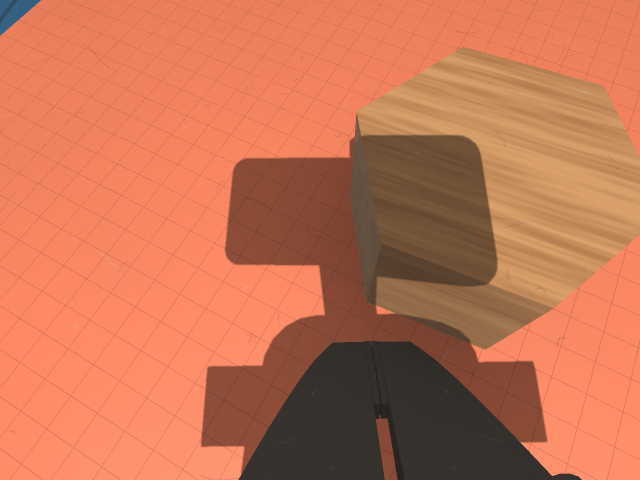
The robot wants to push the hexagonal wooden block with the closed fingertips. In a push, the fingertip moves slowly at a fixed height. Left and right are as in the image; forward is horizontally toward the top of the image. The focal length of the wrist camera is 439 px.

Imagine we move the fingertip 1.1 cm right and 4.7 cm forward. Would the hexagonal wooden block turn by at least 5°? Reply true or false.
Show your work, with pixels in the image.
The push goes from (370, 348) to (401, 184).
In the image, it goes mostly up.
The center of mass is at (474, 203).
The push's line passes left of the center of mass.
Pushing up, left of the center of mass, turns it clockwise.
Answer: true
